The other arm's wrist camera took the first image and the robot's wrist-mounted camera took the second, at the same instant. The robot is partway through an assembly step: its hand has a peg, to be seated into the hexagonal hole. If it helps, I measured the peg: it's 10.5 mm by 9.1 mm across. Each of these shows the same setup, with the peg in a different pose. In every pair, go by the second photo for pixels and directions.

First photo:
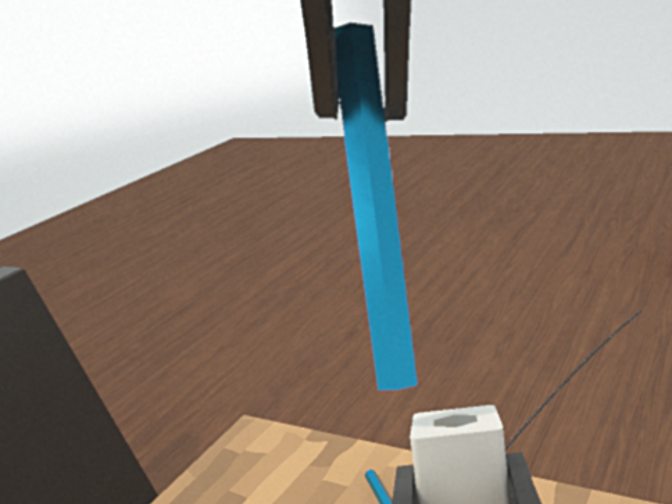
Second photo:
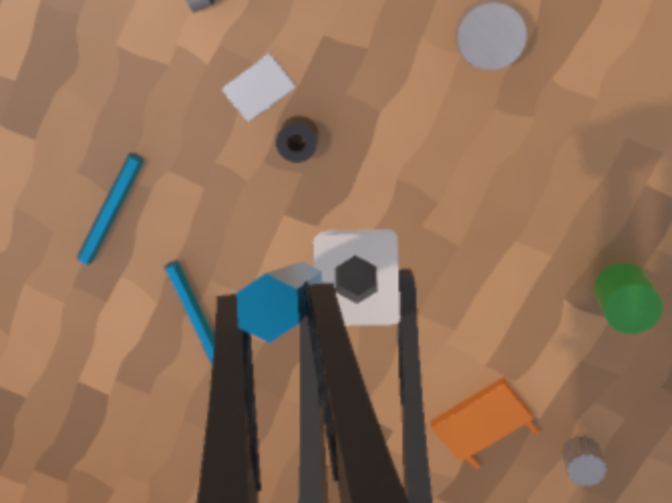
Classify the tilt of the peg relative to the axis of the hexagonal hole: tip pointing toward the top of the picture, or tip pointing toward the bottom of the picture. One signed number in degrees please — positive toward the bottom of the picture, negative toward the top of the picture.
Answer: 0.0
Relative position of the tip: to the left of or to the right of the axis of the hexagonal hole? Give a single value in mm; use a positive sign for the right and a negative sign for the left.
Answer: -12.5
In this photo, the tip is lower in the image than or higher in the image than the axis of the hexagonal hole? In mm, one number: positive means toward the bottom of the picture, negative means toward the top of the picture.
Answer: 0.4
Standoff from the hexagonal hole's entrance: 10.2 mm

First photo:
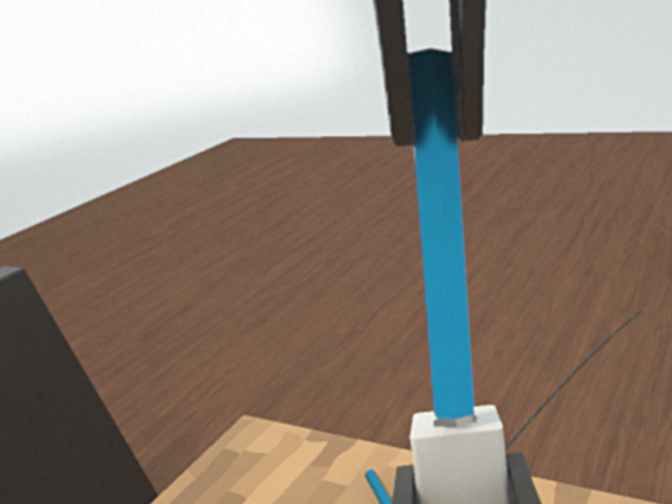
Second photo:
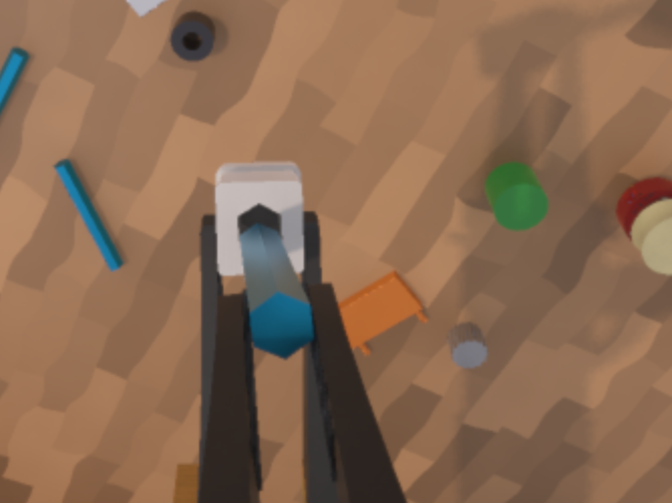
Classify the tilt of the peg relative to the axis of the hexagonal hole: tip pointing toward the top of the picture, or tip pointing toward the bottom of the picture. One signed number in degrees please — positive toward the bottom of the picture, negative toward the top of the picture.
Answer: 0.0
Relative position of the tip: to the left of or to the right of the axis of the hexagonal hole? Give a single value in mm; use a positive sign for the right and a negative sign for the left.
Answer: -0.1
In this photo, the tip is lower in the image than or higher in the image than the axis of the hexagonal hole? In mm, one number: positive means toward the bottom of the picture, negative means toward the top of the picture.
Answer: 3.5
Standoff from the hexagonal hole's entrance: 2.7 mm

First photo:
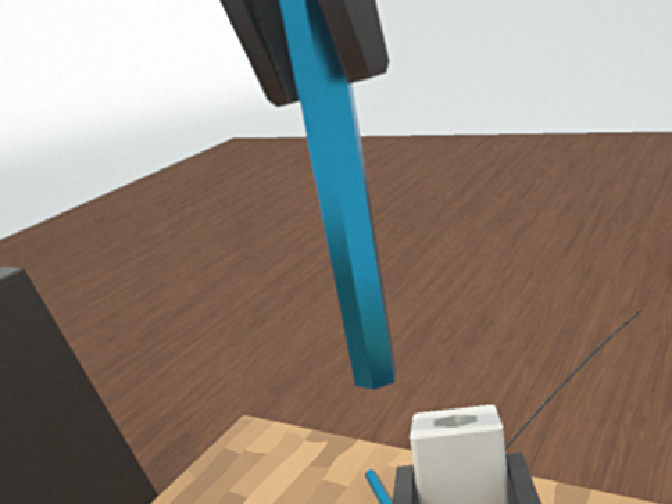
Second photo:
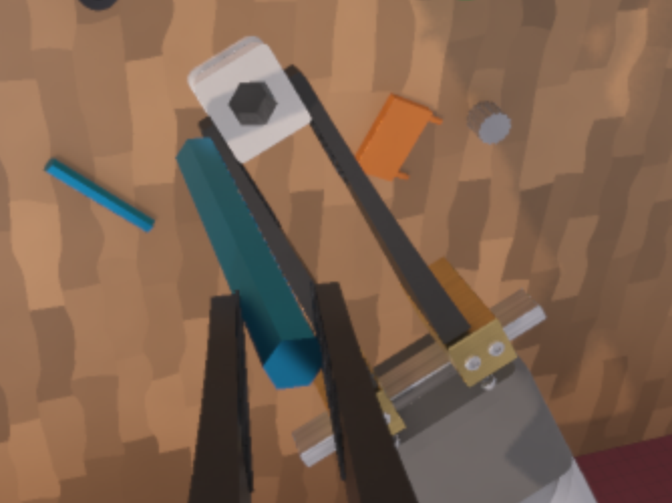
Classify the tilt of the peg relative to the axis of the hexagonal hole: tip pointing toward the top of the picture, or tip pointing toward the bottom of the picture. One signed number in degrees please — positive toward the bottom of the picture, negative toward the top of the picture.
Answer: -16.1
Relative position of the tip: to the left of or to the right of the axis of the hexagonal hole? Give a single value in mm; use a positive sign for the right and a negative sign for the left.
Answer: -13.5
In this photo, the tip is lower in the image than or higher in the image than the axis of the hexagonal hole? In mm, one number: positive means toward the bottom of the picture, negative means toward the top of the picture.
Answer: 10.8
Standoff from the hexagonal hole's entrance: 12.8 mm

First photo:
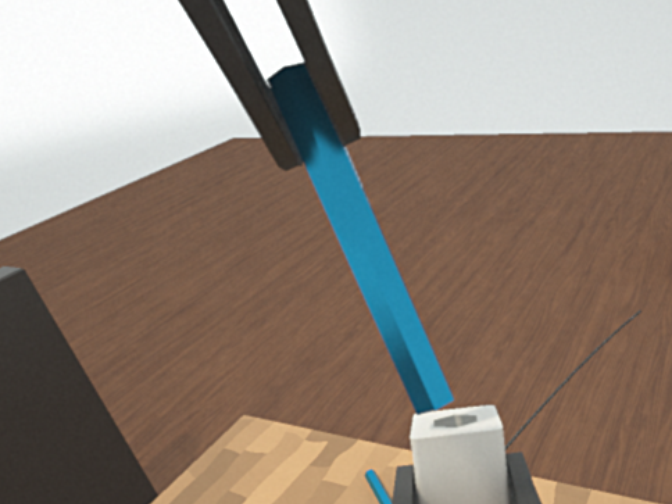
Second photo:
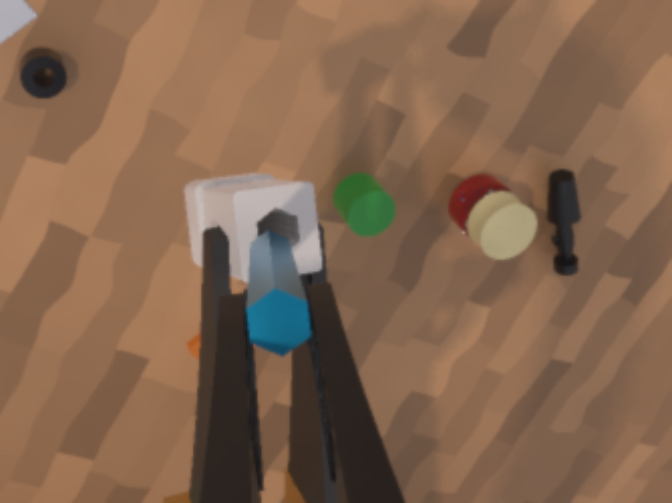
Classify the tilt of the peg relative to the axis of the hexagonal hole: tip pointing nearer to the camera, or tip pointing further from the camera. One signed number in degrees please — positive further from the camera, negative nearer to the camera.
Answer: 15.4
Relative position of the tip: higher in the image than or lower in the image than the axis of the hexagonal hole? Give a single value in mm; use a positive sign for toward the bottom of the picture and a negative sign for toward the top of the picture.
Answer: 5.1
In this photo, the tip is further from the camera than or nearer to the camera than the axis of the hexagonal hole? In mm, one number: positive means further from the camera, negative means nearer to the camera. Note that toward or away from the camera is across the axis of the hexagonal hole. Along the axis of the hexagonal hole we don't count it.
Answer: -2.3
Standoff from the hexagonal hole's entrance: 5.2 mm

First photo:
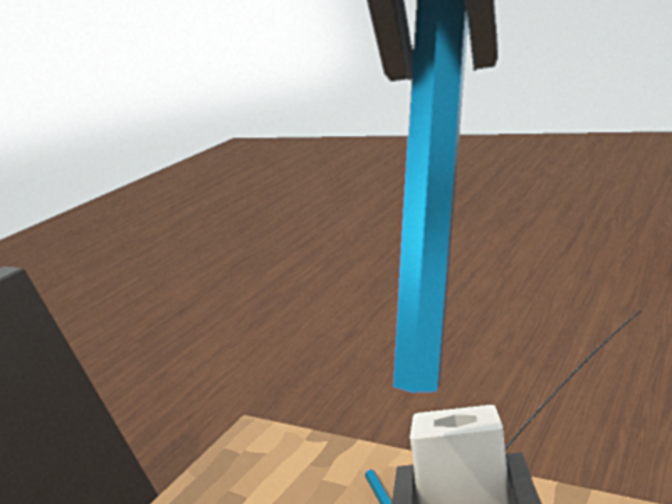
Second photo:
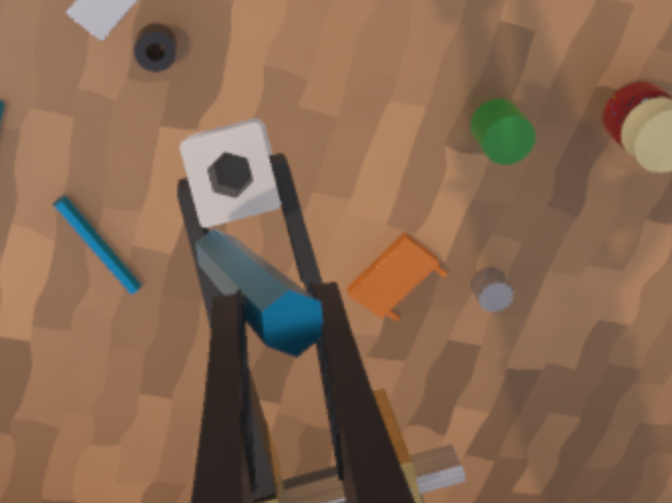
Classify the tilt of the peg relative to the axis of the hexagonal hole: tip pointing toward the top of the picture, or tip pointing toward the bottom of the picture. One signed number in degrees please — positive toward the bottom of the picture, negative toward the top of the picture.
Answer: -0.6
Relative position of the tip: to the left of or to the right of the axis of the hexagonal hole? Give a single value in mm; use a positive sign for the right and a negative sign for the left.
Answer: -3.0
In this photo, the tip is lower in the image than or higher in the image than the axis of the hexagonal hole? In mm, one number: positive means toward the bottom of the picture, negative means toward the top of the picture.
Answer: 17.1
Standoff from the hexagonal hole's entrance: 12.7 mm
